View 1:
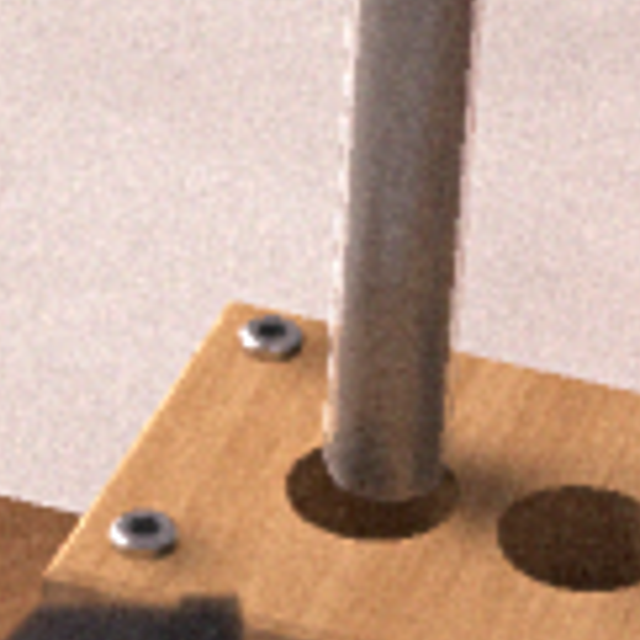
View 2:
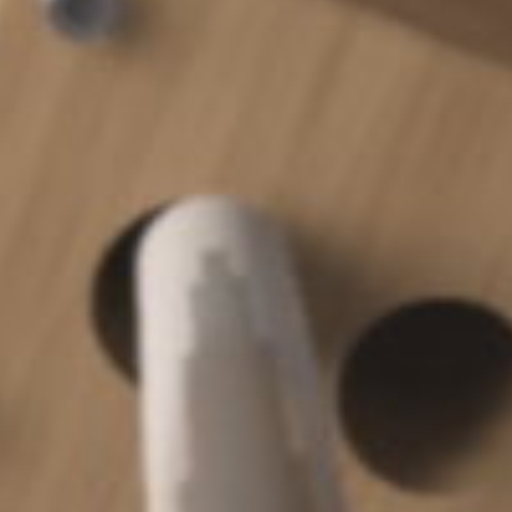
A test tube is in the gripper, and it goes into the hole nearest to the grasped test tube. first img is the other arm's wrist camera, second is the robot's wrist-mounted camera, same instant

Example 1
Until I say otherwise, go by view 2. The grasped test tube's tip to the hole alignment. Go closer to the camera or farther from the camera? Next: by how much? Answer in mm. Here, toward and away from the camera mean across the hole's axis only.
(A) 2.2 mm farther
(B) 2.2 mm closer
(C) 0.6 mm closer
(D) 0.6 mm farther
A

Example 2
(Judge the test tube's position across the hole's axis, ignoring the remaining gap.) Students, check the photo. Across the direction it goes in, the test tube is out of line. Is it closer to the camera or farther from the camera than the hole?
Closer
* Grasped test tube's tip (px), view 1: x=386, y=468
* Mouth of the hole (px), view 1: x=372, y=488
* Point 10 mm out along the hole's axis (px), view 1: x=379, y=375
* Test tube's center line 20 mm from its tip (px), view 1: x=401, y=237
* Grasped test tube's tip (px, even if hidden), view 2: x=214, y=267
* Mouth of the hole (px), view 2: x=195, y=303
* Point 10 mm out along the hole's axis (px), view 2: x=199, y=350
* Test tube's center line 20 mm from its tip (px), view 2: x=227, y=360
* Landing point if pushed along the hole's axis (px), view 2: x=214, y=266
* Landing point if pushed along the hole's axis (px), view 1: x=386, y=470

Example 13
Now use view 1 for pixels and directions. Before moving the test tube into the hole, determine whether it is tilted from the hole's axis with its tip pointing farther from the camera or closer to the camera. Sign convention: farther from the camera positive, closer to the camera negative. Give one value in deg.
0
